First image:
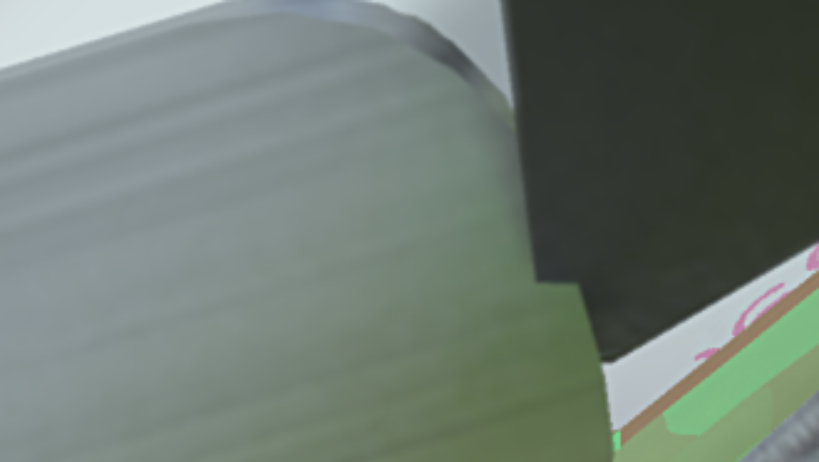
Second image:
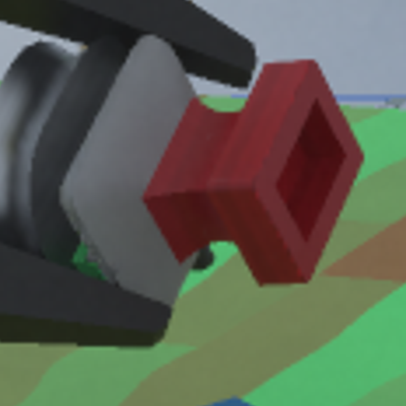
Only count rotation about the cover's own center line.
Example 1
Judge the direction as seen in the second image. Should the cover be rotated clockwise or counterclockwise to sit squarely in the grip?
Counterclockwise
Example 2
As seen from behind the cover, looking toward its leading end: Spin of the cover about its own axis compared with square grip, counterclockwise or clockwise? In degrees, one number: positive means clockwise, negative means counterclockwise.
-16
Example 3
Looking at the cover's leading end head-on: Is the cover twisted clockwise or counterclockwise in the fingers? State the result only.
Clockwise
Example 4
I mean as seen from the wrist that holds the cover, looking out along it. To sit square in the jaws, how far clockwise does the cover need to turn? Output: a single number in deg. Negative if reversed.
16
